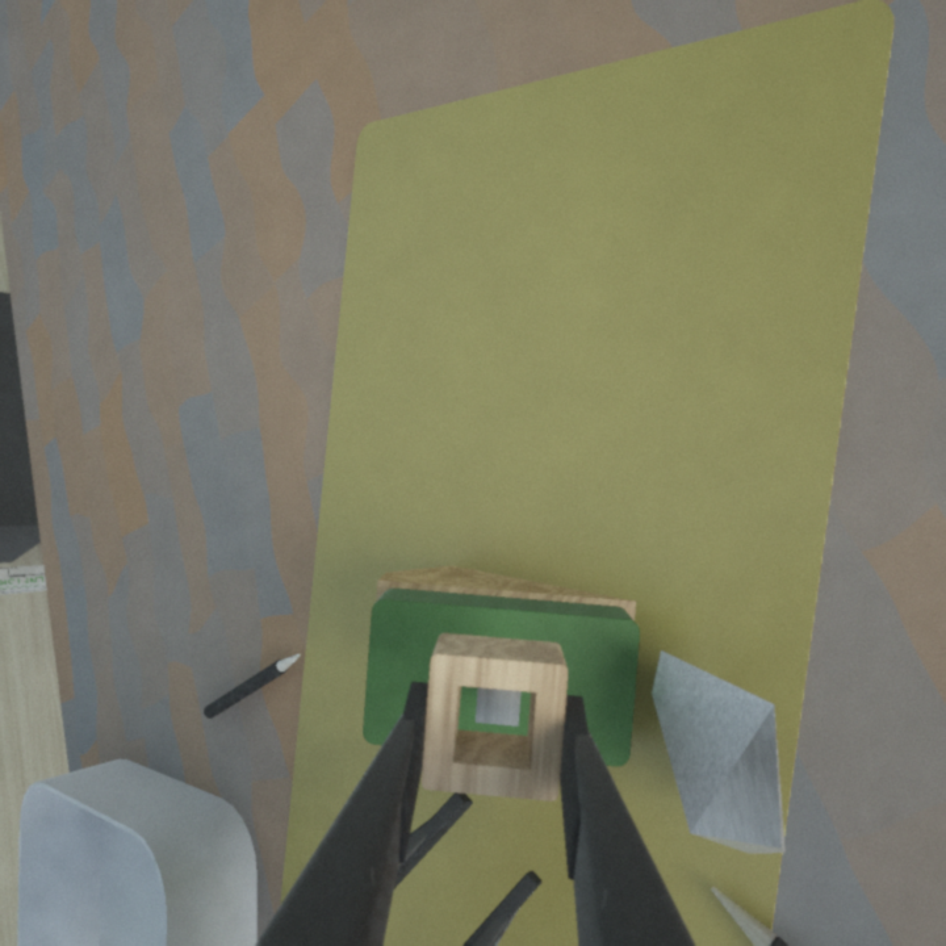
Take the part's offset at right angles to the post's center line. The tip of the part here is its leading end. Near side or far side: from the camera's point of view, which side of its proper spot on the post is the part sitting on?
Near side

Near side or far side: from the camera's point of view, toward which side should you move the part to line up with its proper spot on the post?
Far side

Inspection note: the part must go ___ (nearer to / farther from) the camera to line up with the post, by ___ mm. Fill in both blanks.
Farther from, 9.2 mm

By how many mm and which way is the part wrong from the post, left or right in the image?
0.9 mm left

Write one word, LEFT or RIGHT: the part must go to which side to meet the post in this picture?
RIGHT
